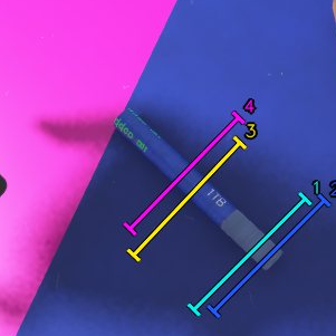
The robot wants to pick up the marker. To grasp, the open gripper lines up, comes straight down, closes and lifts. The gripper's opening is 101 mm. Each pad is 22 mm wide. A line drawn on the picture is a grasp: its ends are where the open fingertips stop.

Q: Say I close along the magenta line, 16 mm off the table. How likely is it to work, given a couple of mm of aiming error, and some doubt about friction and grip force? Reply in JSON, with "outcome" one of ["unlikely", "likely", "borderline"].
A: {"outcome": "unlikely"}
